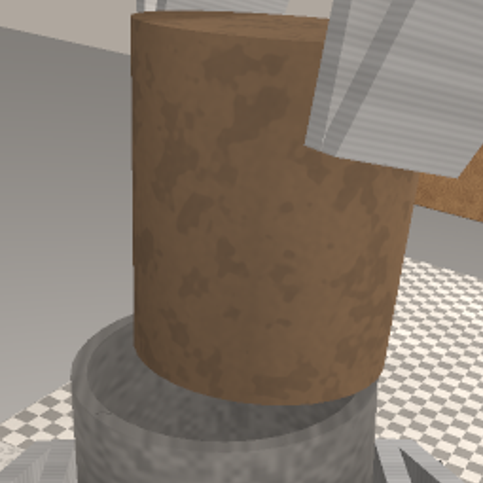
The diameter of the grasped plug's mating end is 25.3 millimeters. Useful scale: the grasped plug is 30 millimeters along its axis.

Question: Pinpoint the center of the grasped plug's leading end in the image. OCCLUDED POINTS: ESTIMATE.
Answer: (258, 344)
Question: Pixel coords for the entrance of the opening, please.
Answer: (224, 363)
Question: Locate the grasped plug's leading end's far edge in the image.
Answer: (256, 298)
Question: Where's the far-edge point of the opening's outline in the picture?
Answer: (226, 304)
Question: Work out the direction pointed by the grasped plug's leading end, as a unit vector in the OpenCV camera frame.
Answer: [-0.07, 0.96, 0.27]
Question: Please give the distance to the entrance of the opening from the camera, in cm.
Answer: 8.8 cm
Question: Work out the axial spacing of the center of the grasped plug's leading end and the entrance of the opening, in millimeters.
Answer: 1.7
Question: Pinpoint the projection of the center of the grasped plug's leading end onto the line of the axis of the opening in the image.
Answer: (224, 347)
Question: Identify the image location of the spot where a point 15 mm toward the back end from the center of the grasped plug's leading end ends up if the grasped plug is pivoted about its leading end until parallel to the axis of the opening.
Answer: (260, 195)
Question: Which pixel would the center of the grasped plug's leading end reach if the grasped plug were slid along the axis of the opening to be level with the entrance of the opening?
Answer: (258, 360)
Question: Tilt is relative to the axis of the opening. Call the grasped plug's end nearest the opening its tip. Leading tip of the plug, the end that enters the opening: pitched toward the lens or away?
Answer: Toward the lens
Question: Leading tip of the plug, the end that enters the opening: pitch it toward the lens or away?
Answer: Away
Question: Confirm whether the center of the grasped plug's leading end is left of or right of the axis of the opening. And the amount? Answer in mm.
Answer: 3.3 mm right
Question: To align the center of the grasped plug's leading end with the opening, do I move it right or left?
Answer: Left
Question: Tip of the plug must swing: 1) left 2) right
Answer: 2
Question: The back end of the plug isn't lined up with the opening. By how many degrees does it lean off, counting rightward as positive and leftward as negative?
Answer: +4.0°
